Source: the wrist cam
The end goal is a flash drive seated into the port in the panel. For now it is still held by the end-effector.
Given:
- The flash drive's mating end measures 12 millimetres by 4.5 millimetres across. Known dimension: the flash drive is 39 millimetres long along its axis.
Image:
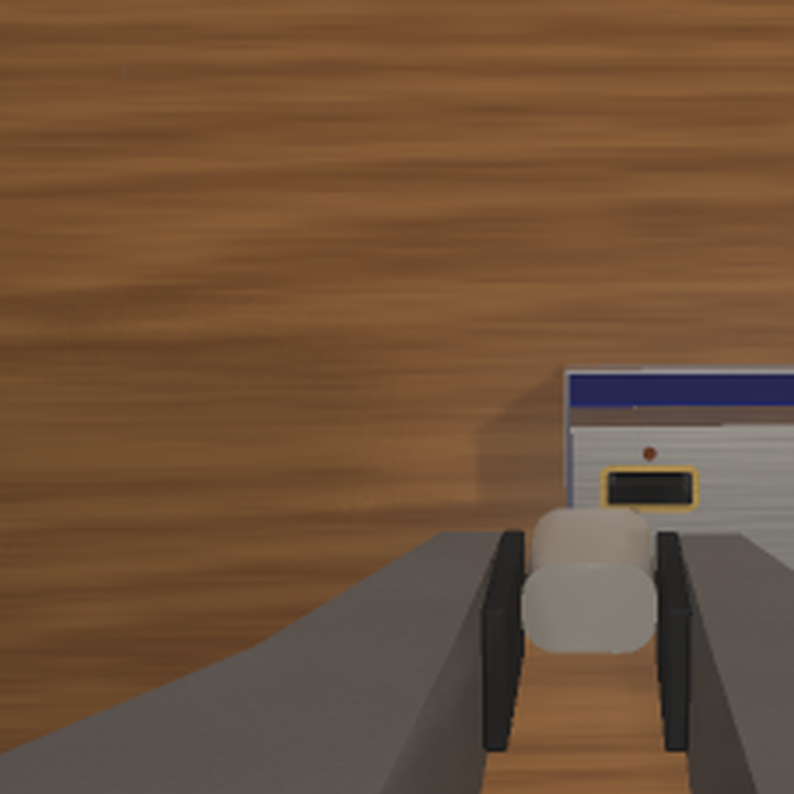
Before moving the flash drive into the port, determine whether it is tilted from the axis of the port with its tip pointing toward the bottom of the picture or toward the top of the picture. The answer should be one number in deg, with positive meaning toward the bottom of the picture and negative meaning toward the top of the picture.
2.2
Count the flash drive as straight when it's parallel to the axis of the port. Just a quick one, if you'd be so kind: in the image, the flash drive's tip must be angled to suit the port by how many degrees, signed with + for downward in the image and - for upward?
-2.2°
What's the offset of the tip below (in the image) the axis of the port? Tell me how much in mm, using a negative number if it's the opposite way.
1
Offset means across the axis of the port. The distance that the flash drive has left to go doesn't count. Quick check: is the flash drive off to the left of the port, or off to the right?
It's off to the left.
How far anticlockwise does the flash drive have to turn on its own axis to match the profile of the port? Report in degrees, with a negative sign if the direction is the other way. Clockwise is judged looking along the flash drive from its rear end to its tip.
0.4
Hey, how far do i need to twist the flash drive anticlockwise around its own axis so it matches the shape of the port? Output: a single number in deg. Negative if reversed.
0.4
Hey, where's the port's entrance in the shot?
(649, 489)
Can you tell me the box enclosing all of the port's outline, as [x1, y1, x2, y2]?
[606, 472, 692, 505]
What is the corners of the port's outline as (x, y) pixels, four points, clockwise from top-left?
(606, 472), (692, 472), (692, 505), (606, 505)
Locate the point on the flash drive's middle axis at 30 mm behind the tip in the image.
(590, 586)
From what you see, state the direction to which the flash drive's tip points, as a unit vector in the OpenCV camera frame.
[-0.01, -0.26, 0.97]
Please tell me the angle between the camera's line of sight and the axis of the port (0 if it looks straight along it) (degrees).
14.9°
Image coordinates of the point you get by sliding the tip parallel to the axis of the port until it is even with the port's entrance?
(591, 494)
